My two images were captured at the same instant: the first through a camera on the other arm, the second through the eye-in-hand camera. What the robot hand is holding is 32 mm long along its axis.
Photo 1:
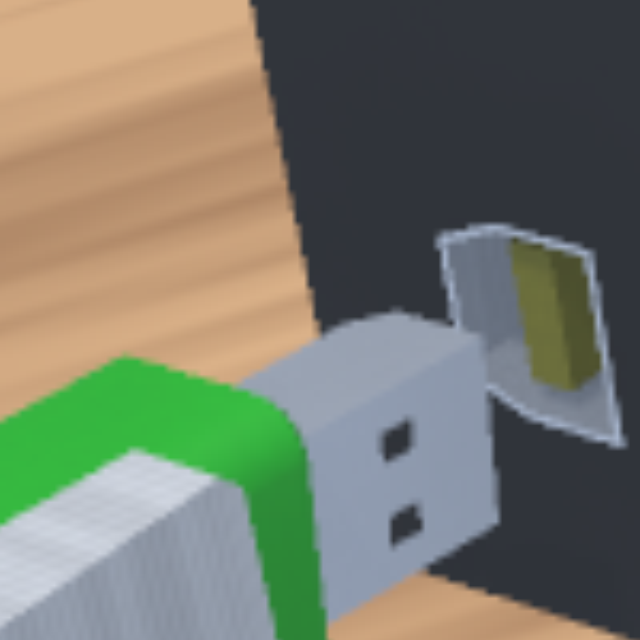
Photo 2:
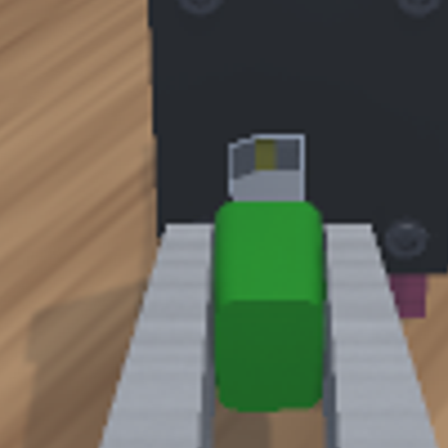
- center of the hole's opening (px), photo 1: [528, 326]
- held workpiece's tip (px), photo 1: [424, 406]
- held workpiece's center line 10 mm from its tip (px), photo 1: [258, 502]
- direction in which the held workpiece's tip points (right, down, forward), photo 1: [0.61, -0.51, 0.61]
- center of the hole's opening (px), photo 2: [266, 169]
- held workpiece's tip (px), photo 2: [267, 203]
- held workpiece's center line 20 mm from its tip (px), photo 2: [268, 294]
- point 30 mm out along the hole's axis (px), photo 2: [265, 336]
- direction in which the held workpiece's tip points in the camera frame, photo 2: [-0.01, -0.47, 0.88]
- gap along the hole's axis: 6.7 mm
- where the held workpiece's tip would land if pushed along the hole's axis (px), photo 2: [267, 169]
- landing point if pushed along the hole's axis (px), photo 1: [530, 326]
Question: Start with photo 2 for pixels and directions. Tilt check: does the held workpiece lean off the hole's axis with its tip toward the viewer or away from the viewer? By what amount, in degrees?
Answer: away, 7°
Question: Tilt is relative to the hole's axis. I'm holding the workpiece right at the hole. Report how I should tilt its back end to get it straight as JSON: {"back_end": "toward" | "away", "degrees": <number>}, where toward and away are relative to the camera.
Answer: {"back_end": "away", "degrees": 7}
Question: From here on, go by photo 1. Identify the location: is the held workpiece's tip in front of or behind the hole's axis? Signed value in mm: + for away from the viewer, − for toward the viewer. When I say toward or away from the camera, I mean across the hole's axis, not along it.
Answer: -0.1
